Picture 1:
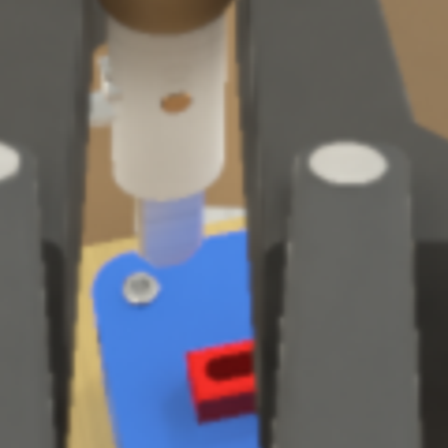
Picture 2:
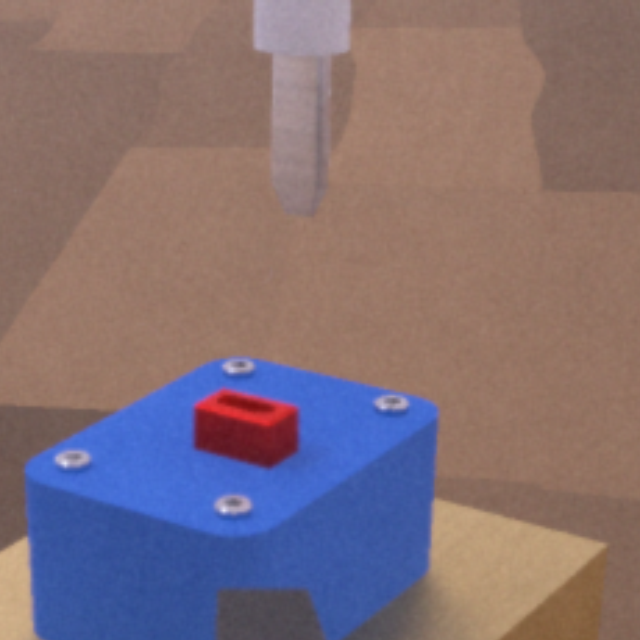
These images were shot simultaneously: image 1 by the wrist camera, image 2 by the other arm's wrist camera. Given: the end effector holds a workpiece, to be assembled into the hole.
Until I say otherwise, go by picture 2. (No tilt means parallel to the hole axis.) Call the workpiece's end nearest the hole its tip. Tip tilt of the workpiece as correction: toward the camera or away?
As correction, the tip should be tilted 2° away from the camera.
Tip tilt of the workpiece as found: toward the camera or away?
As found, the tip is tilted 2° toward the camera.
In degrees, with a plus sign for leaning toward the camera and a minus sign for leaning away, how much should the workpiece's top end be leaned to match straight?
+2°
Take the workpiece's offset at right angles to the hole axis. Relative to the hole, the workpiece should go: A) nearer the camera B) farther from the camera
B
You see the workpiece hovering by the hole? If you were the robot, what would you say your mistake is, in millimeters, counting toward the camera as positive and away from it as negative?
+3.6 mm
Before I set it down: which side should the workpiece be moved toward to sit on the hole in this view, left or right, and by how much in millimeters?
Left, 5.5 millimeters
